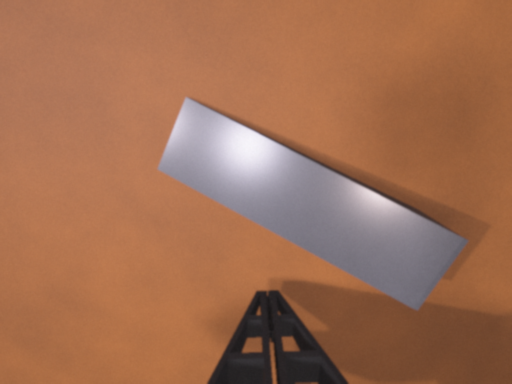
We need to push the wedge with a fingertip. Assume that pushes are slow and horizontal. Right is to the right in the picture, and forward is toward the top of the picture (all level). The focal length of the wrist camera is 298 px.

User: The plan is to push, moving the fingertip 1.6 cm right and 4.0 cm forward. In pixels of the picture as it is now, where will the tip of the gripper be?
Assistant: [310, 205]

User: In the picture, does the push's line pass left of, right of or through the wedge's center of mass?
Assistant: Left of it

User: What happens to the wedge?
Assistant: It slides, and turns clockwise by about 10° (seen from above).

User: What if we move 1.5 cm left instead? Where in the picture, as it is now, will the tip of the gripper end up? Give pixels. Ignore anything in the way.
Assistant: [232, 296]

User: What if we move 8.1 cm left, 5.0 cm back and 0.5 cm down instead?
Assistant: [99, 380]

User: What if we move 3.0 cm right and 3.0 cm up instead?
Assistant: [364, 350]
